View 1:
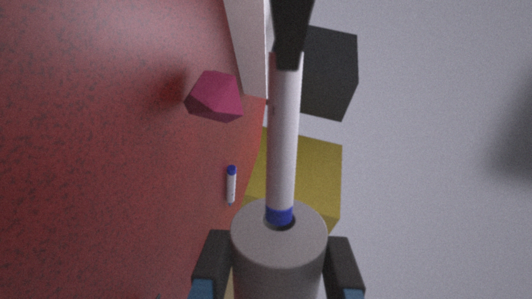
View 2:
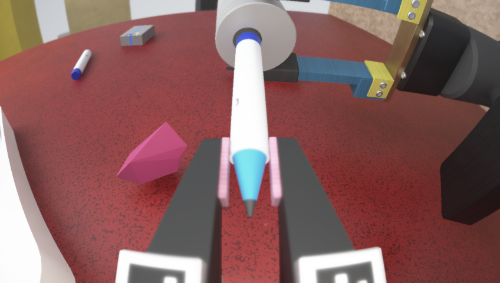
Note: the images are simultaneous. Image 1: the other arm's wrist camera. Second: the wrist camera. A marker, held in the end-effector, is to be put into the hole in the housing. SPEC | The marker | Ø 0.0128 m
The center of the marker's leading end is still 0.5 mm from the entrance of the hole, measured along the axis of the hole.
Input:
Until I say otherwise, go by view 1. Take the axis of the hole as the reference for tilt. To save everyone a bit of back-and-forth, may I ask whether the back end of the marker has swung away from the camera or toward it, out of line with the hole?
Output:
Away

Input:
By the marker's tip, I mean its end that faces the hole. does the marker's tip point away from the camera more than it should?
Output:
no

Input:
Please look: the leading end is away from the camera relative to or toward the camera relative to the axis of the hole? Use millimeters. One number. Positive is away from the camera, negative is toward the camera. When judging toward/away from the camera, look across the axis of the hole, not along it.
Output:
-0.5

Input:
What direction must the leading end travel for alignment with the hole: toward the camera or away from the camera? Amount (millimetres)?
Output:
0.5 mm away

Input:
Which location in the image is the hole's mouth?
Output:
[278, 218]

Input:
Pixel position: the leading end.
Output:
[278, 218]

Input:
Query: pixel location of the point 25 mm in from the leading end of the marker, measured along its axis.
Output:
[280, 171]

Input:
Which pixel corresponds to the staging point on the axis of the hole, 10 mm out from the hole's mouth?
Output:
[279, 202]

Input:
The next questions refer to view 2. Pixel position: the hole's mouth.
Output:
[247, 40]

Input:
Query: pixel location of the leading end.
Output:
[248, 41]

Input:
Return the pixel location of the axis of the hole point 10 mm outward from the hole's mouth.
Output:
[249, 49]

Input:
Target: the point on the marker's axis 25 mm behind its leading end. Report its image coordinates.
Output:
[248, 67]

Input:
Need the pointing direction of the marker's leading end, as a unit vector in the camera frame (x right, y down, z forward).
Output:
[-0.01, -0.80, 0.60]

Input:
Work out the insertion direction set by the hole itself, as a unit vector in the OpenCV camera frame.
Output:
[-0.09, -0.79, 0.60]

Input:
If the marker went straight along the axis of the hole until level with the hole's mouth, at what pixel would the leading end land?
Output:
[248, 41]

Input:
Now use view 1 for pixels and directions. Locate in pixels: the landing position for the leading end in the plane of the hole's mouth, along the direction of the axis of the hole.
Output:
[278, 219]

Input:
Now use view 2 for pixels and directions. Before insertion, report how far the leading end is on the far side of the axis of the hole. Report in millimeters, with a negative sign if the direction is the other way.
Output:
0.3
